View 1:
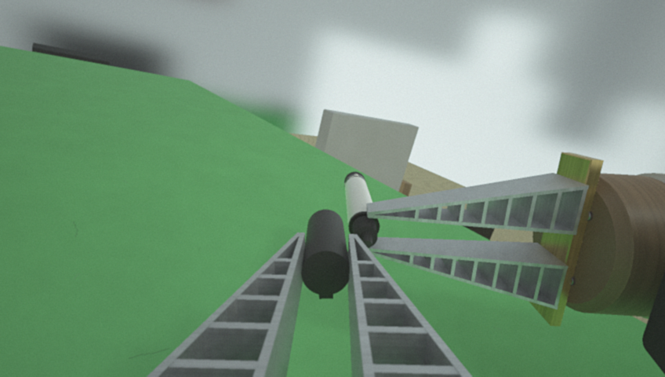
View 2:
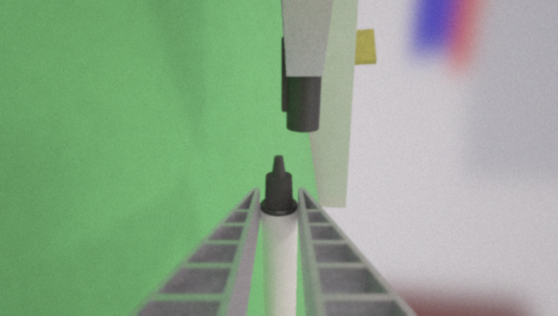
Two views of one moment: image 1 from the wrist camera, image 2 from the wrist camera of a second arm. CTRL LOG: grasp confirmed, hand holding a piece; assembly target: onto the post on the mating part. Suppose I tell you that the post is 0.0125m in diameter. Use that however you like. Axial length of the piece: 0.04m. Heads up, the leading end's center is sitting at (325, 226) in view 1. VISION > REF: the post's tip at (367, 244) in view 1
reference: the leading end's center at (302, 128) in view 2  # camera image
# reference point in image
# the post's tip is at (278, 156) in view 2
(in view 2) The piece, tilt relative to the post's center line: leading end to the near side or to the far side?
Far side
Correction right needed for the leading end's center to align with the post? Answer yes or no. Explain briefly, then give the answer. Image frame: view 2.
Leading end at (302, 128), post at (278, 156)
Gap along the axis ≈ 7.3 mm
Pushed straight on, it lands at (302, 143)
Its miss has a component of 23.4 px right
Scale that way ≈ 2.25 px/mm
Offset = 23.4 / 2.25 = 10.4 mm
=> No
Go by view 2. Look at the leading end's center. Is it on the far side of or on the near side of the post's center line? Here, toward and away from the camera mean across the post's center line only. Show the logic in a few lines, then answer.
View 2: leading end at (302, 128), post at (278, 156)
View 1: leading end at (325, 226), post at (367, 244)
Let g be the gap along the axis, d the offset away from view 2's camera, and s the offset to the right in view 2
s ≈ 10.4 mm
In view 2 it looks 13.1 mm out along the axis: 0.95 g + 0.32 d - 0.02 s = 13.1
In view 1 it looks -16.1 mm across the axis (right is positive): -0.96 d + 0.29 s = -16.1
Solving: g = 7.3 mm, d = 19.9 mm
=> Far side
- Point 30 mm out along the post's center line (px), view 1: (374, 278)
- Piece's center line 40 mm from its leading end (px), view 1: (325, 272)
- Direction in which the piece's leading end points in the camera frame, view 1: [-0.04, -0.26, 0.97]
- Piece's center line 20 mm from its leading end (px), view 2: (303, 84)
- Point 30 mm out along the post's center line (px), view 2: (278, 80)
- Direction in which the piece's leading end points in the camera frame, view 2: [0.00, 0.93, 0.36]
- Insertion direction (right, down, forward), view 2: [0.00, 0.95, 0.32]
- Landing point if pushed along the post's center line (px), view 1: (326, 220)
